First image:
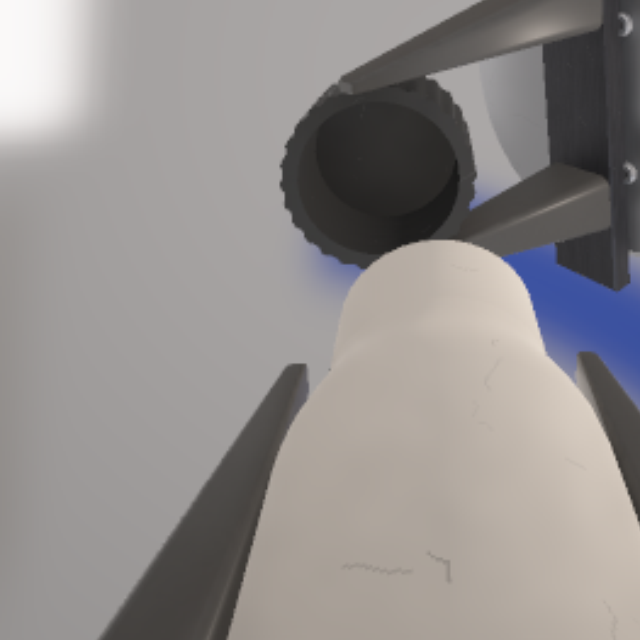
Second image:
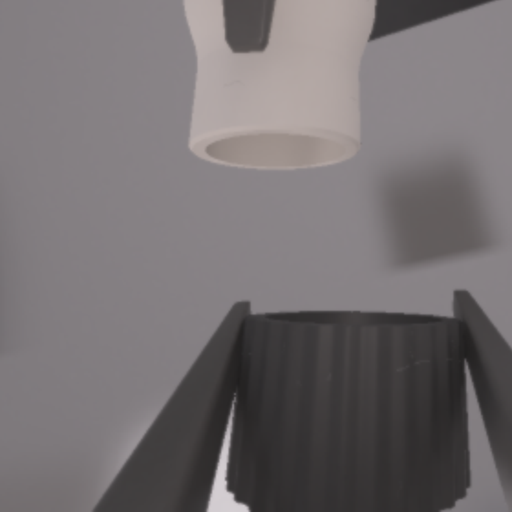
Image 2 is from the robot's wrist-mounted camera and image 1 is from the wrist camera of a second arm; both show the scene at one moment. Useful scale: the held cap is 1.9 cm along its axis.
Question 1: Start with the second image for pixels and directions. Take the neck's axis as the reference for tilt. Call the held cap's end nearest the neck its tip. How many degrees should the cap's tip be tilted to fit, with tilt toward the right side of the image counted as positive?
-4°
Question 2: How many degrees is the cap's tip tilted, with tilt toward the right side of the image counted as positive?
4°
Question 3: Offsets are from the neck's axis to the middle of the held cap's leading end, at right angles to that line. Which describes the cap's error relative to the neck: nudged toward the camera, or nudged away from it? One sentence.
It's nudged away from the camera.
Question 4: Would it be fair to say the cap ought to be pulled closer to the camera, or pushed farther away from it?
pulled
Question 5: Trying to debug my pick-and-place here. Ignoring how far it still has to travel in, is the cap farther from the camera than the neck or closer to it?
Farther
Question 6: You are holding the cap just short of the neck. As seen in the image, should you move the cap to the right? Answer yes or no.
No
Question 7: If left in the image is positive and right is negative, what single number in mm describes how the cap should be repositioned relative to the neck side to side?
+12.2 mm
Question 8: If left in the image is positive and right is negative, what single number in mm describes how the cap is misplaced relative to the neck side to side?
-12.2 mm
